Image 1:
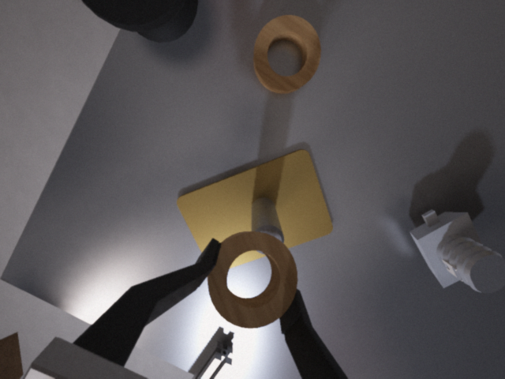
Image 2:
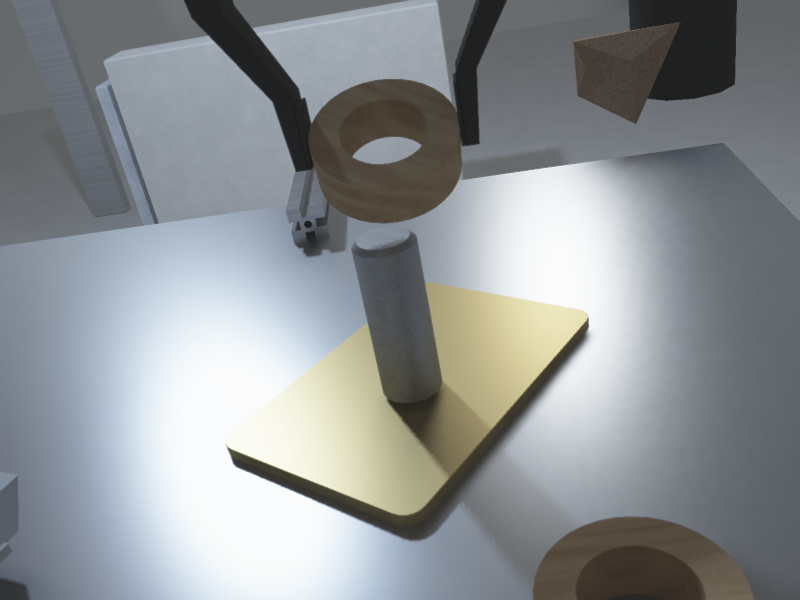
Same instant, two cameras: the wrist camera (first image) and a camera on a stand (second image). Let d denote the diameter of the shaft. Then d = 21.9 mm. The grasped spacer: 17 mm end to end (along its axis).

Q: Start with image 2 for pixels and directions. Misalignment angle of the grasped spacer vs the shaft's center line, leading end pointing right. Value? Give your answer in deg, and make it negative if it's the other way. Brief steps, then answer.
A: Leading end at (389, 167)
10 mm back along its center line: (386, 146)
If it were straight, that would be at (384, 138)
The difference has a component of 0.3 px right
At about 3.09 px/mm, that's 0.3 / 3.09 = 0.1 mm
Its rear end leans asin(0.1 / 10) = 1° that way, so its leading end points left
Answer: -1

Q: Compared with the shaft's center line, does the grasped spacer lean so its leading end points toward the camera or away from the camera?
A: away

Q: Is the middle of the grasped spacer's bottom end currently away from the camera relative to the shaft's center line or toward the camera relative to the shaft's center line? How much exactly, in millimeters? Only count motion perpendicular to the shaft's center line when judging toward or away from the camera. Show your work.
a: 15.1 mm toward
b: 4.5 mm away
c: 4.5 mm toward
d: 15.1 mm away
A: Image 2: leading end at (389, 167), shaft at (382, 237)
Image 1: leading end at (248, 272), shaft at (267, 241)
Let g be the gap along the axis, d the offset away from image 2's camera, and s the offset to the right in image 2
s ≈ 6.5 mm
In image 2 it looks 22.2 mm out along the axis: 0.92 g + 0.4 d - 0.01 s = 22.2
In image 1 it looks -14.0 mm across the axis (right is positive): -0.58 d - 0.81 s = -14.0
Solving: g = 17.7 mm, d = 15.1 mm
Answer: d

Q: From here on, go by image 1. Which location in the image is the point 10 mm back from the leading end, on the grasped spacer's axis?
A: (251, 275)

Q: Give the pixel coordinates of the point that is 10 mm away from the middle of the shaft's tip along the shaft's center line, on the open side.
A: (269, 249)

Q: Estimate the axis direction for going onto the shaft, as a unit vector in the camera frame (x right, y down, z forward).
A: [-0.01, -0.28, 0.96]

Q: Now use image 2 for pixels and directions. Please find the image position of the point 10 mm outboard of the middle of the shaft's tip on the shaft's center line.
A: (377, 209)

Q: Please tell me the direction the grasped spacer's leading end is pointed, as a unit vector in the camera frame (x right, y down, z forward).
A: [0.10, 0.55, 0.83]

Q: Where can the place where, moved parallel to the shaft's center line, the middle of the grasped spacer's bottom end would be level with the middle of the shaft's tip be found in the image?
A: (398, 216)

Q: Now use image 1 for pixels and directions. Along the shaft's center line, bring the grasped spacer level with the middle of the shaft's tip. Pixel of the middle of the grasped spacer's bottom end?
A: (248, 255)
